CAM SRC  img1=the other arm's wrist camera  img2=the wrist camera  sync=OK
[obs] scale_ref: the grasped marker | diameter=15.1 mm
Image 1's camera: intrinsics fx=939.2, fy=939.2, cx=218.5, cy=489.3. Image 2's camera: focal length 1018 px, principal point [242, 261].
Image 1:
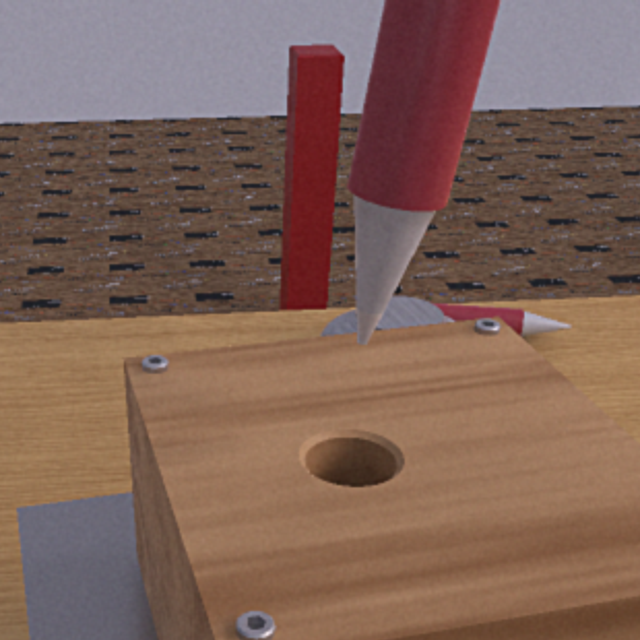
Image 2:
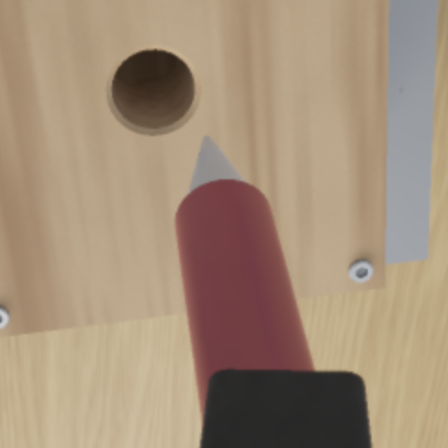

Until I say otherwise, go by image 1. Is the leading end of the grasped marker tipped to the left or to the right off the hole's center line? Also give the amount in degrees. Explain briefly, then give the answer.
Leading end at [362, 343]
30 mm back along its center line: [405, 158]
If it were straight, that would be at [379, 157]
The difference has a component of 25.6 px to the right
At about 6.9 px/mm, that's 25.6 / 6.9 = 3.7 mm
Its back end leans asin(3.7 / 30) = 7° that way, so its leading end points to the left
=> 7 deg left
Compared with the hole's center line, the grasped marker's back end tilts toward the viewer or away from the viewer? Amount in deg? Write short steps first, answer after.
If it were straight, the grasped marker would be seen about 64° from end-on
It's seen about 66° from end-on
Its back end leans 66 - 64 = 2° away from the viewer, so its leading end points toward the viewer
=> 2 deg away
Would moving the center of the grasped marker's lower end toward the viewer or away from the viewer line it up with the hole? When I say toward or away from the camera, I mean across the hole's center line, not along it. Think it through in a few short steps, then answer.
Image 1: leading end at [362, 343], hole at [351, 456]
Image 2: leading end at [206, 139], hole at [153, 91]
Let g be the gap along the axis, d the offset away from image 1's camera, and s the offset to the right in image 1
s ≈ 0.0 mm
In image 1 it looks 18.8 mm out along the axis: 0.84 g + 0.55 d = 18.8
In image 2 it looks 7.5 mm across the axis (right is positive): 0.89 d - 0.45 s = 7.5
Solving: g = 16.9 mm, d = 8.4 mm
=> toward
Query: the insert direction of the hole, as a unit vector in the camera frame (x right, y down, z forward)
[0.00, 0.81, 0.58]
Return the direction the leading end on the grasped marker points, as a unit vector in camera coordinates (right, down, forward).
[-0.12, 0.82, 0.56]
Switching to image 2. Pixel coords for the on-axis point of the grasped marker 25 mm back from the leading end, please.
[223, 221]
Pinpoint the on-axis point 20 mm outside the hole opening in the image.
[161, 133]
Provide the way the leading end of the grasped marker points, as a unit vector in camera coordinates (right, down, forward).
[-0.13, -0.60, 0.79]
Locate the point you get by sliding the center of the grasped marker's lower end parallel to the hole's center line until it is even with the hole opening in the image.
[196, 103]
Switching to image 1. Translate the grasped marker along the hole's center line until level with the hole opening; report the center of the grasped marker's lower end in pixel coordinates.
[353, 430]
